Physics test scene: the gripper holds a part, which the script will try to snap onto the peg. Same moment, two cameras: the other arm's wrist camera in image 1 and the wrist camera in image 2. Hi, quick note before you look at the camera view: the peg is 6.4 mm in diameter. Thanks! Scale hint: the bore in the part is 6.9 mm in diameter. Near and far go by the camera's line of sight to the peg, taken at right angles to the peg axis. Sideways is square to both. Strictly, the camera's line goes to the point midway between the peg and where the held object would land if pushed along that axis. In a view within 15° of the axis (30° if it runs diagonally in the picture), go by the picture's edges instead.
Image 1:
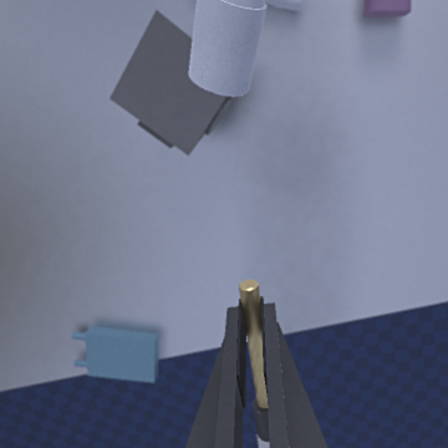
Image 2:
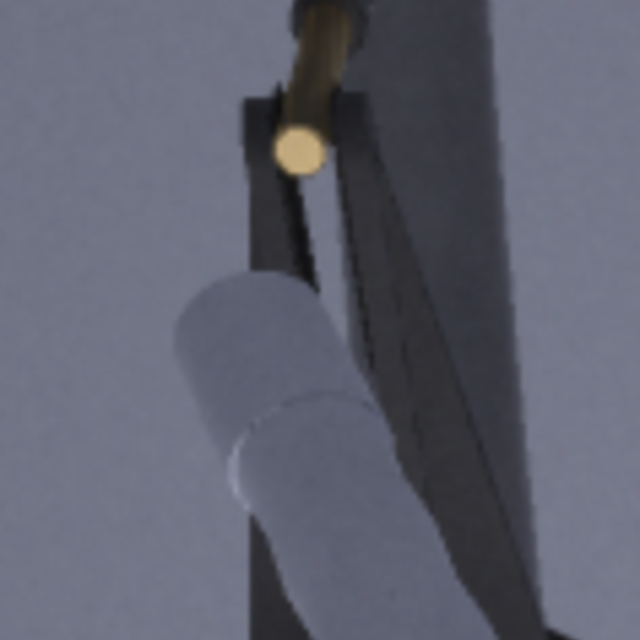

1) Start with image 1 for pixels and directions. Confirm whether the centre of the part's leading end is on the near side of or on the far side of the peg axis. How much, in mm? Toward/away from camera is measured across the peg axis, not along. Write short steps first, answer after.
Image 1: leading end at [219, 82], peg at [248, 283]
Image 2: leading end at [251, 336], peg at [299, 152]
Let g be the gap along the axis, d the offset away from image 1's camera, and s the offset to the right in image 1
s ≈ 0.2 mm
In image 1 it looks 50.2 mm out along the axis: 0.86 g + 0.52 d = 50.2
In image 2 it looks 17.5 mm out along the axis: 0.33 g - 0.85 d - 0.41 s = 17.5
Solving: g = 57.4 mm, d = 1.6 mm
Answer: far side, 1.6 mm

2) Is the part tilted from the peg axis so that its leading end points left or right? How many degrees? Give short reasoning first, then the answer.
Leading end at [219, 82]
10 mm back along its center line: [226, 38]
If it were straight, that would be at [212, 35]
The difference has a component of 13.1 px right
At about 4.34 px/mm, that's 13.1 / 4.34 = 3.0 mm
Its rear end leans asin(3.0 / 10) = 17° that way, so its leading end points left
Answer: left, 17°

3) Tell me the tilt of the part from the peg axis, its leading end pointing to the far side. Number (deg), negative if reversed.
17
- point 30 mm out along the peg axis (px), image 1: [234, 192]
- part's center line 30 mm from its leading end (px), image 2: [352, 540]
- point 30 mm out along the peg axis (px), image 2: [278, 246]
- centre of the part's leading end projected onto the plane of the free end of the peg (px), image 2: [297, 136]
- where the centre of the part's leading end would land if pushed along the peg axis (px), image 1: [248, 280]
